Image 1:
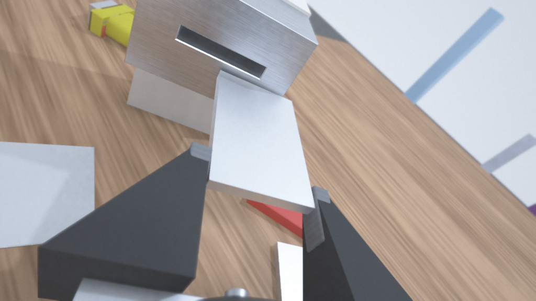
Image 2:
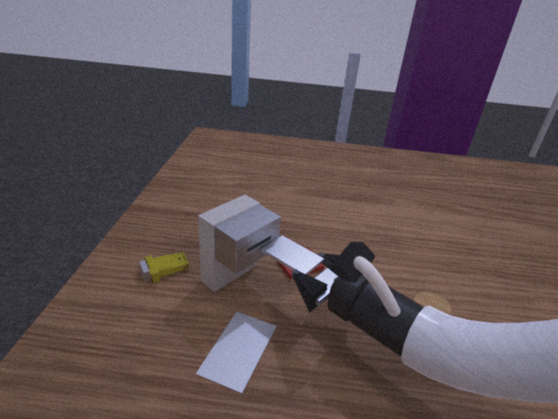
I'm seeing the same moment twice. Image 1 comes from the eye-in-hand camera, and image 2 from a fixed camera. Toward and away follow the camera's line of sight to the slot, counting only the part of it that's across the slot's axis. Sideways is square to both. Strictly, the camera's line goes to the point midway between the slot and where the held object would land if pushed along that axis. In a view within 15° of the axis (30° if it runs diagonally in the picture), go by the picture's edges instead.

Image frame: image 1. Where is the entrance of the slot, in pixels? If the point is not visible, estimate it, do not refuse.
(223, 54)
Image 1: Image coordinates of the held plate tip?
(255, 89)
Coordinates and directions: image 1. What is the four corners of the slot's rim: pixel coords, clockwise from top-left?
(180, 25), (266, 67), (259, 78), (176, 39)
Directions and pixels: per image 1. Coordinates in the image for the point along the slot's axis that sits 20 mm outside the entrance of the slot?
(219, 72)
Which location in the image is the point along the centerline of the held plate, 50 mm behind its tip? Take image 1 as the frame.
(259, 150)
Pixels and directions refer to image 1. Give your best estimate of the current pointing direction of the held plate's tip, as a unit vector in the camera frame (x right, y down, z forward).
[-0.07, -0.70, 0.71]
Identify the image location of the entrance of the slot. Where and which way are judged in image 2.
(259, 244)
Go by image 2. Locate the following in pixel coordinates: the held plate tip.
(272, 243)
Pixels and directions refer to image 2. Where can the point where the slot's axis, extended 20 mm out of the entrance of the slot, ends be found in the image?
(270, 250)
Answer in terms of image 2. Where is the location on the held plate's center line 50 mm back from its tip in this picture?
(299, 258)
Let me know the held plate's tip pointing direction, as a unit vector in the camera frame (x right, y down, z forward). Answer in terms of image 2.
[-0.76, -0.39, 0.51]
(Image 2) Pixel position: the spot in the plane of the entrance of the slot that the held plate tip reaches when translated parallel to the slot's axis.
(271, 242)
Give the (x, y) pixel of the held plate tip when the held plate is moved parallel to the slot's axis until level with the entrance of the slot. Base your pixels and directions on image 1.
(255, 88)
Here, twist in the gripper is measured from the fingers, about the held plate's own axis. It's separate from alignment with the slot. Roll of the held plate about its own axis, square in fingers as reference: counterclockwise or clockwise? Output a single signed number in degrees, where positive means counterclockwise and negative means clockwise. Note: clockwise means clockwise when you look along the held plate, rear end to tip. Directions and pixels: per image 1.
0
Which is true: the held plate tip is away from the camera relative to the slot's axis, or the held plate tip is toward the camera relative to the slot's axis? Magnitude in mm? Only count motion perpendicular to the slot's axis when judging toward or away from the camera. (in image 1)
away, 18.3 mm
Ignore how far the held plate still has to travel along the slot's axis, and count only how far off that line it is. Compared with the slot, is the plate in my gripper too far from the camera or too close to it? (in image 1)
It's too far from the camera.
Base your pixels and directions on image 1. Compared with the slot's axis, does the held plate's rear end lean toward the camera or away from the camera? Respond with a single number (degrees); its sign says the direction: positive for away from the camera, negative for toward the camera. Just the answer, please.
1
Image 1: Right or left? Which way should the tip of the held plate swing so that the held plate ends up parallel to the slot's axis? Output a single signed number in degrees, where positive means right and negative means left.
3
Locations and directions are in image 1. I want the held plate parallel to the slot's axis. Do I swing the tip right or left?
right
